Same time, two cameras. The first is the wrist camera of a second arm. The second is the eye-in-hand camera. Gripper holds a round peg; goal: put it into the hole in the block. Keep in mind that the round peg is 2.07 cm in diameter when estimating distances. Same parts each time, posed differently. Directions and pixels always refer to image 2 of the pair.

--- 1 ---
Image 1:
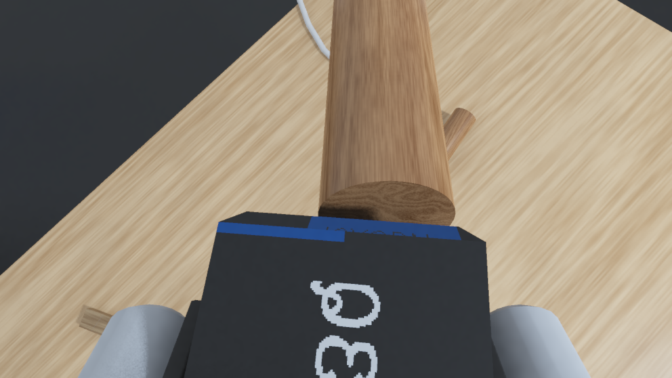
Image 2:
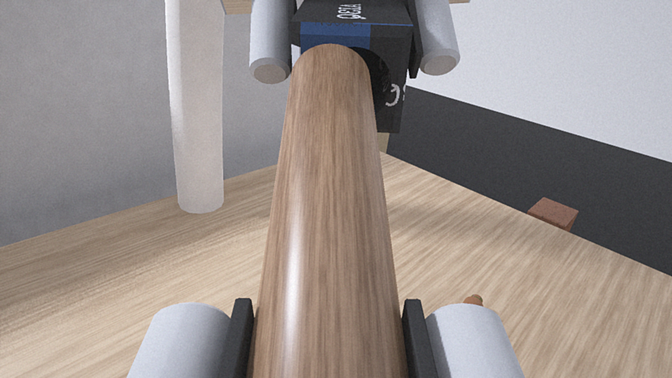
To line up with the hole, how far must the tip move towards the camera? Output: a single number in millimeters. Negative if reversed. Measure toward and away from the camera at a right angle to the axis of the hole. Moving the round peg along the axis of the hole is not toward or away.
-1.9
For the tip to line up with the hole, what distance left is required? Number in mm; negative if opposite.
-6.1
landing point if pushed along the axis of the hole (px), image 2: (331, 76)
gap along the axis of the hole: 4.0 mm

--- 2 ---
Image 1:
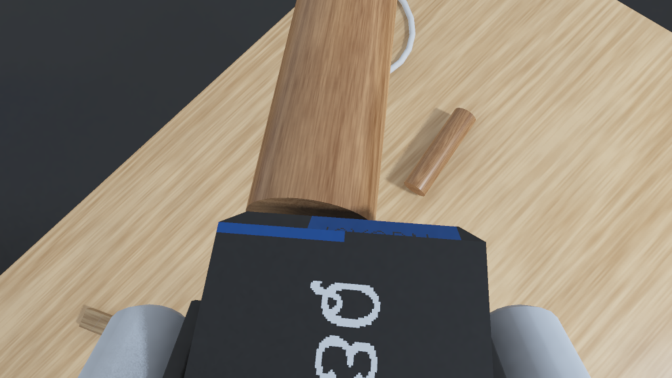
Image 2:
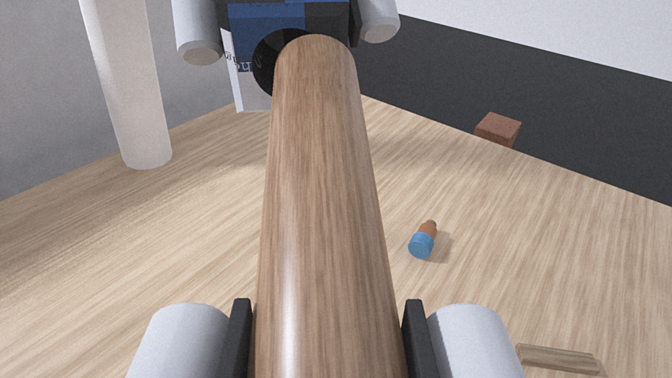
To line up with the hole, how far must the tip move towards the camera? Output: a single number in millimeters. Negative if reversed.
0.1
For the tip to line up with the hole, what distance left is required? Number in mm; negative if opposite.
5.8
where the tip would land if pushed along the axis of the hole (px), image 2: (314, 67)
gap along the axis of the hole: 3.1 mm

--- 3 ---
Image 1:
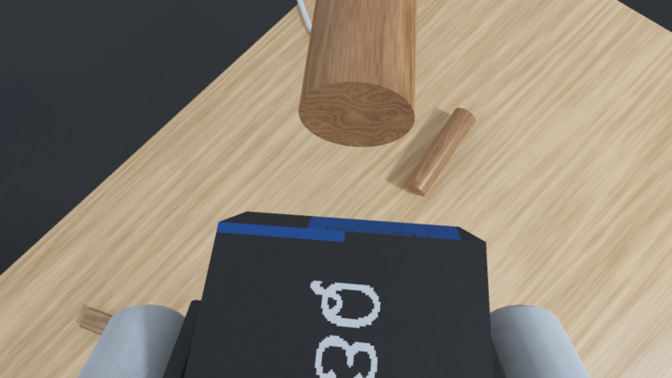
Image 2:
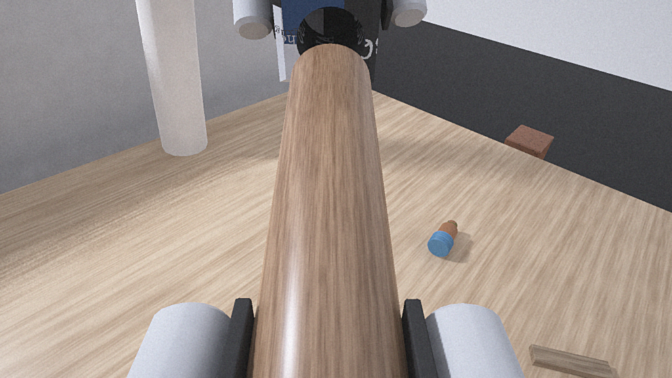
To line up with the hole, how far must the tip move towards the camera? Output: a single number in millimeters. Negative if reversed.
0.0
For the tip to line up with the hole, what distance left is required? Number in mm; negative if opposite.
0.0
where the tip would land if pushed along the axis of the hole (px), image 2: (330, 42)
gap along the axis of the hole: 23.2 mm

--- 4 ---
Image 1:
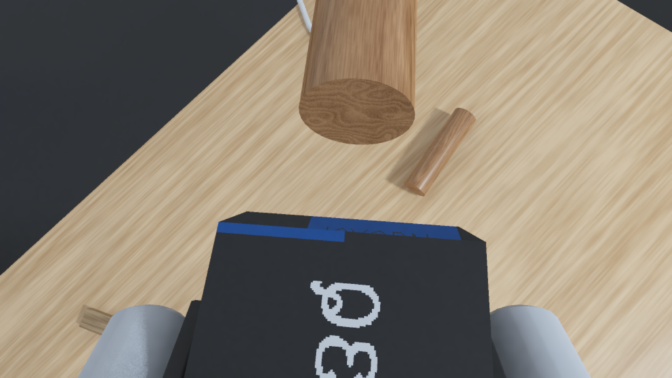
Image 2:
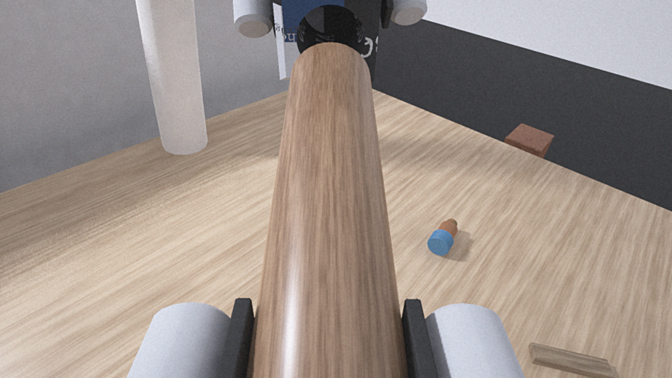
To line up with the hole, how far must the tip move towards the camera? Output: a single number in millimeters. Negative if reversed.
-0.1
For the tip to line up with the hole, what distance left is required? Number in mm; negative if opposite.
0.0
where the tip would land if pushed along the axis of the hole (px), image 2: (330, 40)
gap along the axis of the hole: 23.7 mm

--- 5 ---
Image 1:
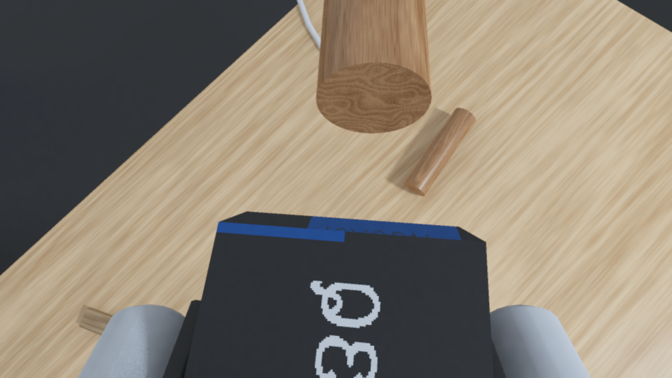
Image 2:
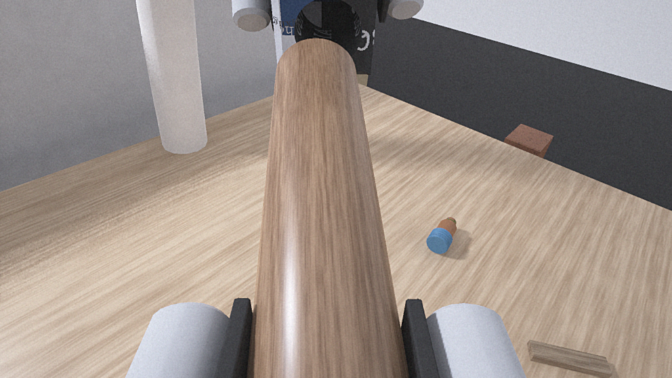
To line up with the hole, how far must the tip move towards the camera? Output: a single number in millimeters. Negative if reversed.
-0.1
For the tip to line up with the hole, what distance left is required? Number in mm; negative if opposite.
-2.8
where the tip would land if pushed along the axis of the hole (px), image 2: (318, 32)
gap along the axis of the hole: 26.6 mm

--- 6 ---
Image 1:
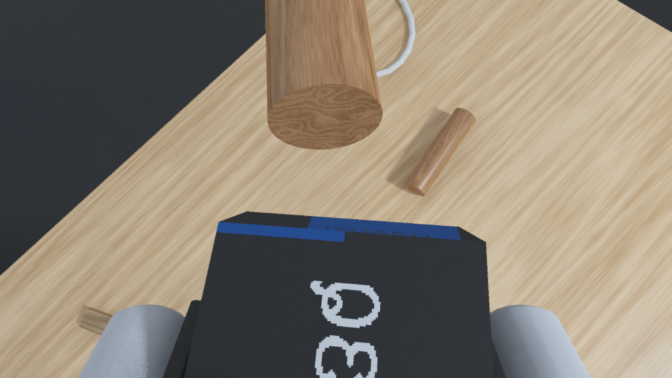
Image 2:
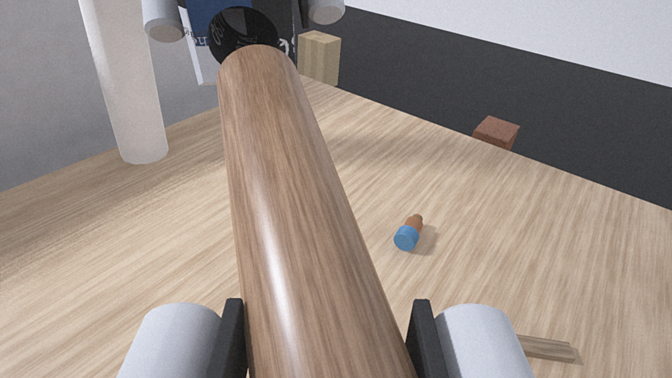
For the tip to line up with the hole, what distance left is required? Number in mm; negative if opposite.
5.4
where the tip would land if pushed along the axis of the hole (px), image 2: (262, 43)
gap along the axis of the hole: 22.6 mm
